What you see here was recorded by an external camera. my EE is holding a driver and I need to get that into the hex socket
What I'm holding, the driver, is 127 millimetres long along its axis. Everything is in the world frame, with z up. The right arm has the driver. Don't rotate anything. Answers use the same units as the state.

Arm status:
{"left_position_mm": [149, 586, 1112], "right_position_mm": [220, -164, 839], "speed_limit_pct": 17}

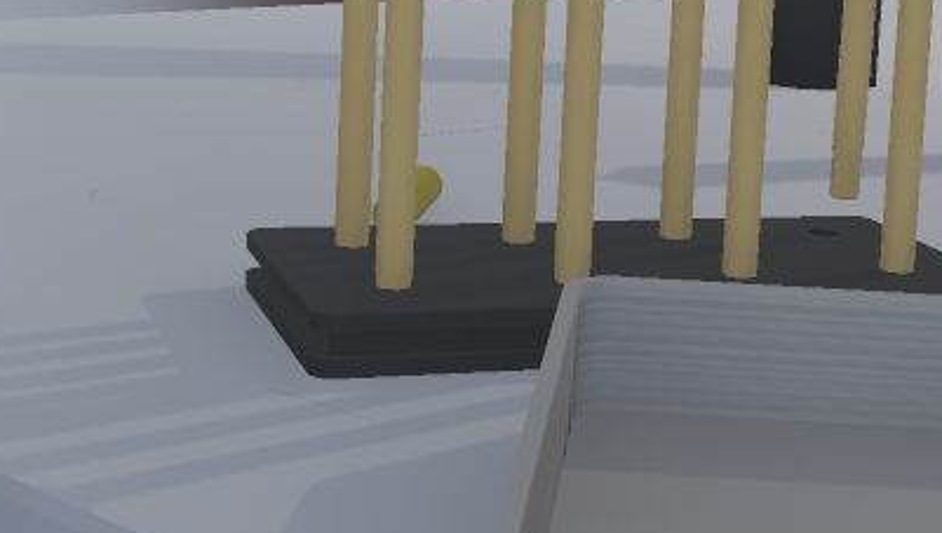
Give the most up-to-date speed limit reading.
17%
